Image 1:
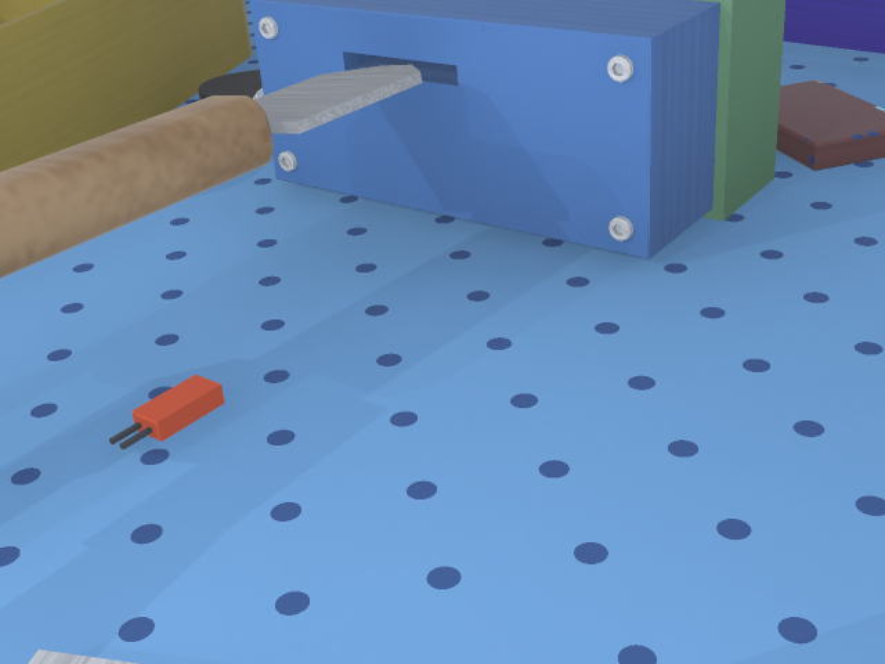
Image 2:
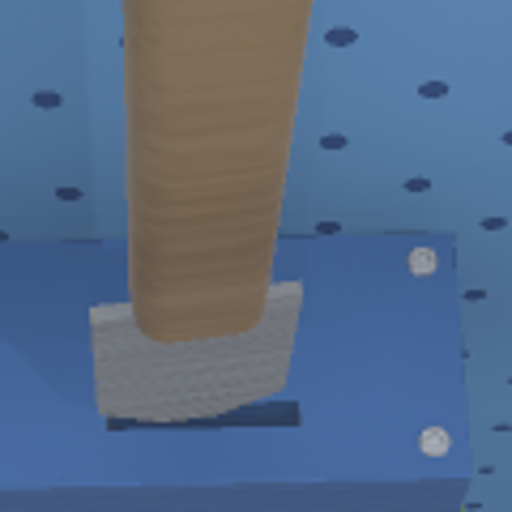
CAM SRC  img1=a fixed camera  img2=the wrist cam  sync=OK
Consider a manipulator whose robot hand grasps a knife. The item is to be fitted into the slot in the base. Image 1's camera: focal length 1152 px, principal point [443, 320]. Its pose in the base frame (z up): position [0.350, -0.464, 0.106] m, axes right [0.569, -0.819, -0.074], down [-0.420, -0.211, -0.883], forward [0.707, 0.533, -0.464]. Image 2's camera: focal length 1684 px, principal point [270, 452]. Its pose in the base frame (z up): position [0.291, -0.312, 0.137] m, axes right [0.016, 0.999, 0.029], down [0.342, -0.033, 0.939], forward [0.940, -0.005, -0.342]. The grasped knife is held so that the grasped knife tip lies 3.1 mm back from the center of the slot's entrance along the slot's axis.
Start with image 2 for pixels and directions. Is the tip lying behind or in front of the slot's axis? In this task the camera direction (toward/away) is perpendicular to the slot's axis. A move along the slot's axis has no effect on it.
In front
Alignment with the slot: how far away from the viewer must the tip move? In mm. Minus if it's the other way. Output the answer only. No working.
+1.0
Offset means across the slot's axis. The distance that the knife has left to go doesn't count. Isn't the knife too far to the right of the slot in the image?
No
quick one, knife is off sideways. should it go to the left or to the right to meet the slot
to the right
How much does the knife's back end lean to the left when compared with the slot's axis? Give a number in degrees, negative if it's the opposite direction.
-3
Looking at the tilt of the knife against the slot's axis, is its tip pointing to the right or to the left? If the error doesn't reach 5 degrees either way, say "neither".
neither
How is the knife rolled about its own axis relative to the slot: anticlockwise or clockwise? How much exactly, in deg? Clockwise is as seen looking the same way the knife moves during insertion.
Anticlockwise, 8 degrees
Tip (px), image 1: [396, 67]
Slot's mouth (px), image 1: [398, 68]
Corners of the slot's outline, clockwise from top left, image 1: [342, 51], [456, 65], [458, 85], [344, 70]
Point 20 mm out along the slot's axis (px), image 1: [332, 95]
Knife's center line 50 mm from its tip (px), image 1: [200, 145]
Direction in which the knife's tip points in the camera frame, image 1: [0.64, -0.40, 0.66]
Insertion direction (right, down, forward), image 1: [0.59, -0.41, 0.69]
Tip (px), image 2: [189, 415]
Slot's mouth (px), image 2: [203, 415]
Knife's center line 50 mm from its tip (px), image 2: [199, 264]
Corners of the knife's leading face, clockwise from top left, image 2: [161, 416], [216, 408], [217, 415], [162, 422]
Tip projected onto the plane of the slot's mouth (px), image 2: [190, 422]
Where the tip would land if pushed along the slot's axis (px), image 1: [406, 63]
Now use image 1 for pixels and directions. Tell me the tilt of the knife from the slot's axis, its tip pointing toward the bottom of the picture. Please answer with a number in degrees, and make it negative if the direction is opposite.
+1
